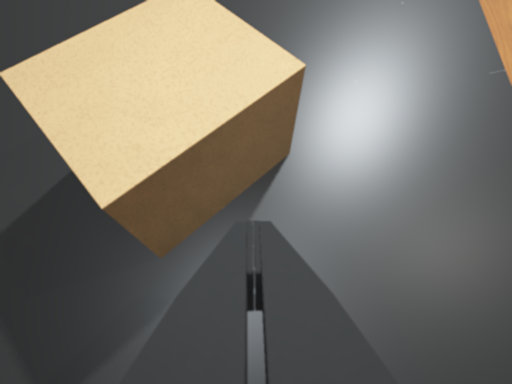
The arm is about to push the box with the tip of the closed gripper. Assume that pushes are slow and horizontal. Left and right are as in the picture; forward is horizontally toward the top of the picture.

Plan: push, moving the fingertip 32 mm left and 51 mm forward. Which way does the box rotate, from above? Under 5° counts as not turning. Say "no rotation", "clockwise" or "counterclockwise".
no rotation
